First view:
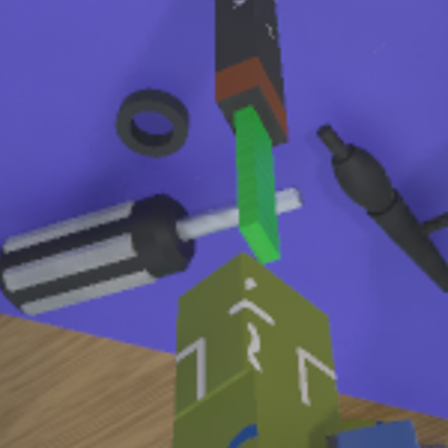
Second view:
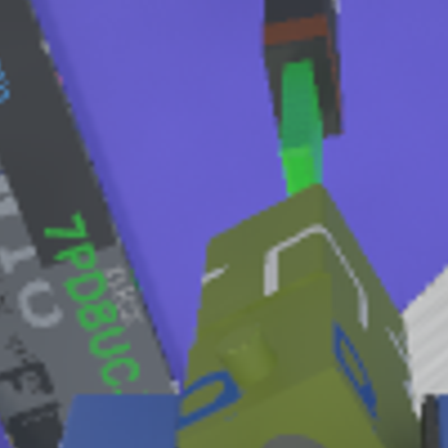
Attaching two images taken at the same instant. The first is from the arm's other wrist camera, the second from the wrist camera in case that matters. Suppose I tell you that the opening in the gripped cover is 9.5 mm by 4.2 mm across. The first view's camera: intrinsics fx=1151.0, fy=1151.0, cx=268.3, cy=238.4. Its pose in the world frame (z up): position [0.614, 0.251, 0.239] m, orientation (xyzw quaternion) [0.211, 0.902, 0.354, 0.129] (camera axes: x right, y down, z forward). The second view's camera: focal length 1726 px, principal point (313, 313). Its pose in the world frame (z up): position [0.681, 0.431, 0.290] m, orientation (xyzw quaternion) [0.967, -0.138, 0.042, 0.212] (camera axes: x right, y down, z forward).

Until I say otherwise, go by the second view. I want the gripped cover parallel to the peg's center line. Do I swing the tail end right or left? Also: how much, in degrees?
0.0°

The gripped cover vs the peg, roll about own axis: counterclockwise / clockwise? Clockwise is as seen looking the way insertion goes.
counterclockwise

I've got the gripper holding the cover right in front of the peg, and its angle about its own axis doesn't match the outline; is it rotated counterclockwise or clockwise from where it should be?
It's rotated 19.0° counterclockwise from where it should be.

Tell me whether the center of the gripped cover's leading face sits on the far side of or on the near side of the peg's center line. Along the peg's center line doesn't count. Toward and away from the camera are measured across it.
far side

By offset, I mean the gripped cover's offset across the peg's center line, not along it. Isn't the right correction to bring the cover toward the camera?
Yes

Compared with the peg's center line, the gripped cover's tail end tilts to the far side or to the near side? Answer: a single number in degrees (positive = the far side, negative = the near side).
0.0
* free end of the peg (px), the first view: (260, 247)
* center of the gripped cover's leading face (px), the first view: (253, 308)
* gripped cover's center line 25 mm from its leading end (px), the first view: (259, 439)
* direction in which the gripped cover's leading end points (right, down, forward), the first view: [-0.04, -0.65, 0.76]
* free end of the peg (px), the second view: (301, 186)
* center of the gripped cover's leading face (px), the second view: (307, 283)
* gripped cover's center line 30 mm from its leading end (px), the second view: (307, 419)
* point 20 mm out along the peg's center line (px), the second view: (301, 255)
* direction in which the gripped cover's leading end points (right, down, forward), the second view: [0.00, -0.42, 0.91]
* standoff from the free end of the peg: 18.2 mm
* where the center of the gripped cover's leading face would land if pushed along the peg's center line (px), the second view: (307, 219)
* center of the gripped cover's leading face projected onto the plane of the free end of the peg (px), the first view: (250, 229)

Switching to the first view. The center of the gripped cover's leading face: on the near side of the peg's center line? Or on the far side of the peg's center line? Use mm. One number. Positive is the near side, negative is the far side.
3.9
